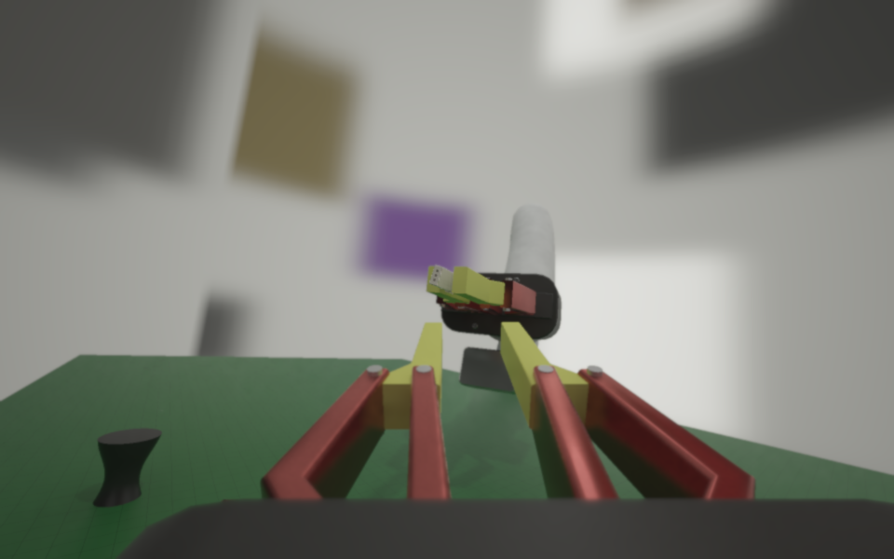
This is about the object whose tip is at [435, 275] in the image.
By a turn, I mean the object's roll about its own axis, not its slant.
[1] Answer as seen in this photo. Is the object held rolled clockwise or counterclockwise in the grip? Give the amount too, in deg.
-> clockwise, 14°

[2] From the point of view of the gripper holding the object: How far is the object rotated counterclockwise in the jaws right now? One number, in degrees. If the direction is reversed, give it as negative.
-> 14
